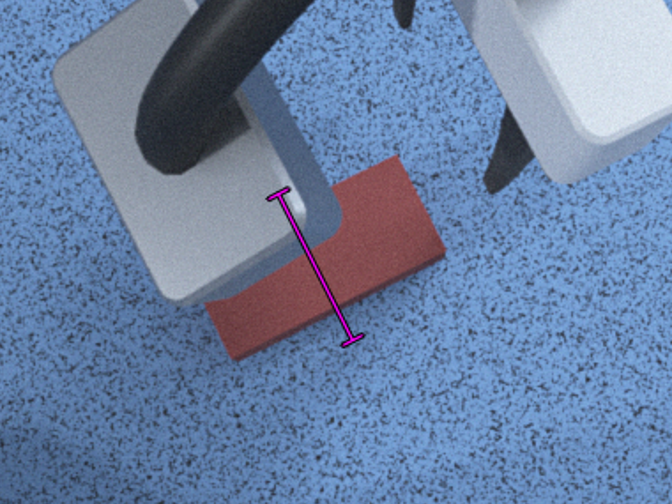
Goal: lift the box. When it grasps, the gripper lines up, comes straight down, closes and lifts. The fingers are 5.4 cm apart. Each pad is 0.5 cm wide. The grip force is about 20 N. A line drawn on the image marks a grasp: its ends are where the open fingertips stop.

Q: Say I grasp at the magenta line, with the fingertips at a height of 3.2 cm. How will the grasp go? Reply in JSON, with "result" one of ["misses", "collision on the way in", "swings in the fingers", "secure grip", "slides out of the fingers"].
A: {"result": "misses"}
